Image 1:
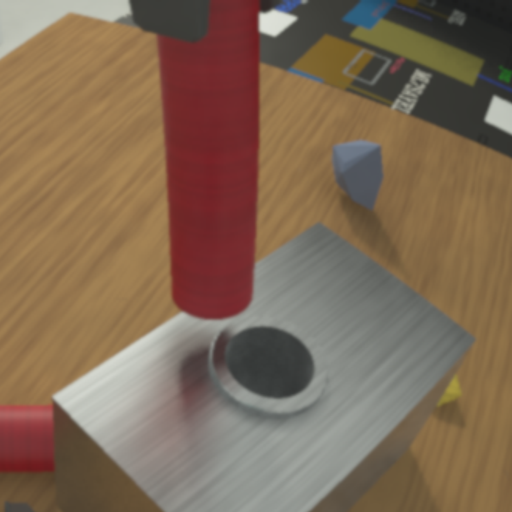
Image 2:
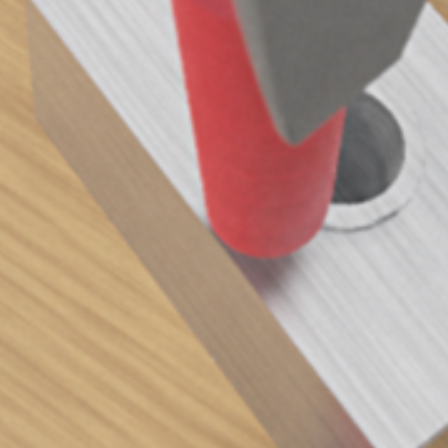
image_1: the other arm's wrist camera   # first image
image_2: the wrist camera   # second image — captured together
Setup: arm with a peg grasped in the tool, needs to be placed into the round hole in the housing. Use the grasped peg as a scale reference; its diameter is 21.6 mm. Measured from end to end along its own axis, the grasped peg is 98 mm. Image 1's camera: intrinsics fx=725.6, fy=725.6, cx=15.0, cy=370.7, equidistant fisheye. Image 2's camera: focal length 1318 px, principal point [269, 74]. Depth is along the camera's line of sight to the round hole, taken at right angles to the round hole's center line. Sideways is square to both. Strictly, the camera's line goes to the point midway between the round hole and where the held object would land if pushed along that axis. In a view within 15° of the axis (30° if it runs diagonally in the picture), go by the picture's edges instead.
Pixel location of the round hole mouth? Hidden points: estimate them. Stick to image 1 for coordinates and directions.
[270, 360]
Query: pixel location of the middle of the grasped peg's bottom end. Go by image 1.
[212, 293]
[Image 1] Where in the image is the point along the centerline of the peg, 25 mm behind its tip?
[212, 212]
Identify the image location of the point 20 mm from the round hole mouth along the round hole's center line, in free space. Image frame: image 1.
[286, 308]
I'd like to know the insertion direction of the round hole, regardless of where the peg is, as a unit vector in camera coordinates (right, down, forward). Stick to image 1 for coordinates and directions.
[0.06, 0.62, 0.78]
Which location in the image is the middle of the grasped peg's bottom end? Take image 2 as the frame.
[267, 195]
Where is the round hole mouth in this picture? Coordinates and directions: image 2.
[340, 143]
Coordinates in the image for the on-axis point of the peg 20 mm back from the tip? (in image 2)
[267, 160]
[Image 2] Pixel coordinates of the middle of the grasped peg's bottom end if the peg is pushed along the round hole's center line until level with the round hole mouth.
[260, 216]
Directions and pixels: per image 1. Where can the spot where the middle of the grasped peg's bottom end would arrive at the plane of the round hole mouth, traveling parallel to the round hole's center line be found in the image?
[206, 319]
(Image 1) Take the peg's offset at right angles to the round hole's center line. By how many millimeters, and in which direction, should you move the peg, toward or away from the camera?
8.4 mm toward the camera
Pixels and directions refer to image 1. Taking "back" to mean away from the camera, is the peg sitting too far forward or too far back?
too far back
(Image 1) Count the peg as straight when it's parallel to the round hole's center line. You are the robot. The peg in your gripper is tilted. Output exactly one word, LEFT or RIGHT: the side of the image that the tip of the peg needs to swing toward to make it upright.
LEFT
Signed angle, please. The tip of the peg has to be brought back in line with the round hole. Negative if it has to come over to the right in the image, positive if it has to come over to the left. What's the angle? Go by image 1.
8°
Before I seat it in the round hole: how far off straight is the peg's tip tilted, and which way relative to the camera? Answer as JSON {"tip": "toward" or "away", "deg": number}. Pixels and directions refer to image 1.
{"tip": "toward", "deg": 4}
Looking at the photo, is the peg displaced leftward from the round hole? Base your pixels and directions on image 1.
Yes
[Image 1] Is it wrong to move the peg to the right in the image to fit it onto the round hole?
No
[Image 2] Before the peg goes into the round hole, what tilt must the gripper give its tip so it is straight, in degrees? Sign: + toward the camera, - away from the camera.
+8°
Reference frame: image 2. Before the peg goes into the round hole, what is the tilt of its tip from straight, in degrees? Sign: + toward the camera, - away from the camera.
-8°
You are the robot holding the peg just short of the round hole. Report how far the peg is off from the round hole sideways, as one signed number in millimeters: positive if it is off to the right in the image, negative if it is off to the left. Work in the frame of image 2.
-8.9 mm
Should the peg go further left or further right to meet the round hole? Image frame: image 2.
right
